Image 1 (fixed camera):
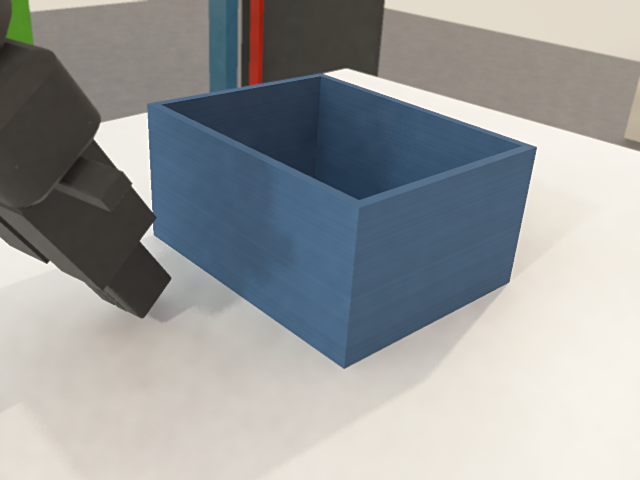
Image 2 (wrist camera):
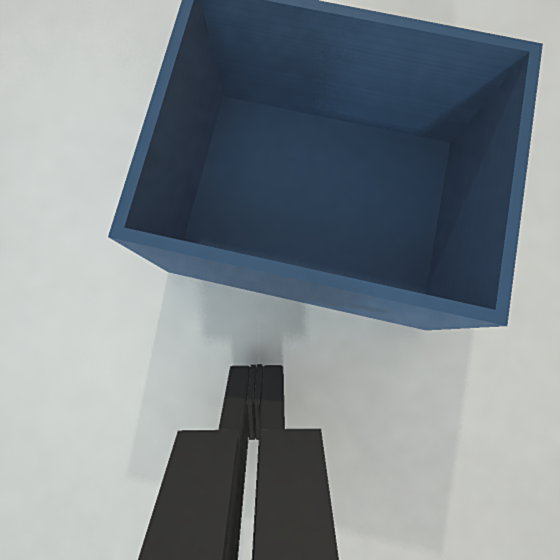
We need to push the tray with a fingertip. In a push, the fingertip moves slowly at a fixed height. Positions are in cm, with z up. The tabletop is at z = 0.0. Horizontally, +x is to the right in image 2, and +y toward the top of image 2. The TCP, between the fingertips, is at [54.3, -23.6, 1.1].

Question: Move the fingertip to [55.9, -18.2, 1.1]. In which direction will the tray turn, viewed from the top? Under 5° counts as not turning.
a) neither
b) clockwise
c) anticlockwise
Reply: a

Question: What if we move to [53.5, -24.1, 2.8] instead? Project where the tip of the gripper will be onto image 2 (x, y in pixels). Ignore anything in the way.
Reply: [233, 400]

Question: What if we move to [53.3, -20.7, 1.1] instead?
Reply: [235, 311]
